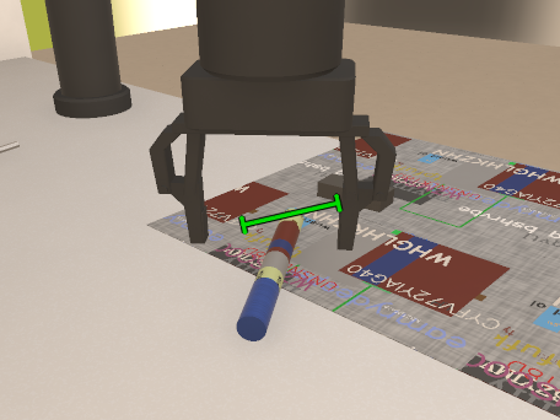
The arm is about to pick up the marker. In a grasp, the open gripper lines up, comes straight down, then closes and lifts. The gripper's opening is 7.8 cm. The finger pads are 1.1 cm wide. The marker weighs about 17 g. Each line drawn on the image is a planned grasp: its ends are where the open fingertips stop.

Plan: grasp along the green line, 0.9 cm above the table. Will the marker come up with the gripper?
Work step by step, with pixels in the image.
Open fingertips: (243, 224) and (338, 203)
Way in: clear.
The fingers overlap it by 0.7 cm from their tips.
They only catch its edge, so the first finger pushes it aside.
Answer: No.
